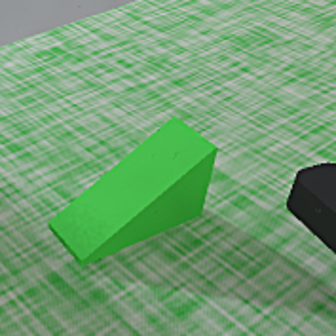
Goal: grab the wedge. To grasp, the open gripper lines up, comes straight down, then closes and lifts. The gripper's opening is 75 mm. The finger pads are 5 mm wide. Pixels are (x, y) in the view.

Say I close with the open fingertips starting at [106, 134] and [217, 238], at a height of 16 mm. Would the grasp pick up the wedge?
Yes.
